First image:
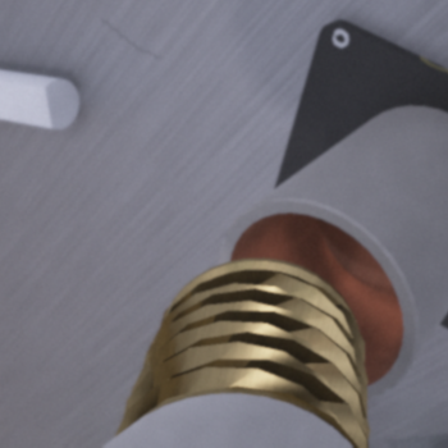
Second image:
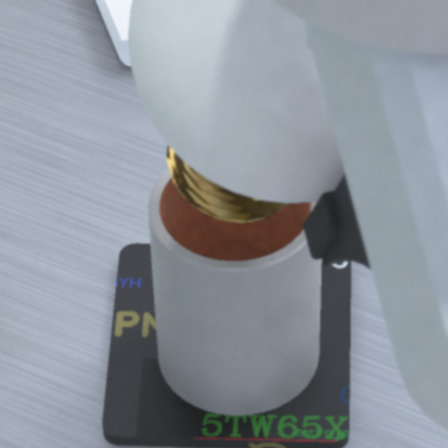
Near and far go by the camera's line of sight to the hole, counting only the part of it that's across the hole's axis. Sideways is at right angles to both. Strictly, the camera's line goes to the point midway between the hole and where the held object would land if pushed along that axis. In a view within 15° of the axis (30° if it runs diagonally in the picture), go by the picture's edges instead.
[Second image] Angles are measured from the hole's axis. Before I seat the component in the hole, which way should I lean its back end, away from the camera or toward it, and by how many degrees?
Away from the camera, by 27 degrees.
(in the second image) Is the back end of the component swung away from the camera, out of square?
No
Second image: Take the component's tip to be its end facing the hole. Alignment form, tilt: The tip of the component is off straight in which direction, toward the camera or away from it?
The tip is off straight by 27° away from the camera.
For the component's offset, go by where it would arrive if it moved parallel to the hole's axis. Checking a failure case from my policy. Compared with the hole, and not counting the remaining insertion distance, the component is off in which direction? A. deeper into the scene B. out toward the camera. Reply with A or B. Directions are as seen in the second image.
A
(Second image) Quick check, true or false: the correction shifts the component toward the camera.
True
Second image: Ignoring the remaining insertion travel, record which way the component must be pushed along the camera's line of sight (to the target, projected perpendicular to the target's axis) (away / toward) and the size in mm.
Toward, 0.9 mm
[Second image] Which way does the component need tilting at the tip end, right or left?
Right
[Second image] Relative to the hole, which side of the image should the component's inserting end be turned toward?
Right
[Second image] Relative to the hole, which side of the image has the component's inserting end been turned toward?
Left
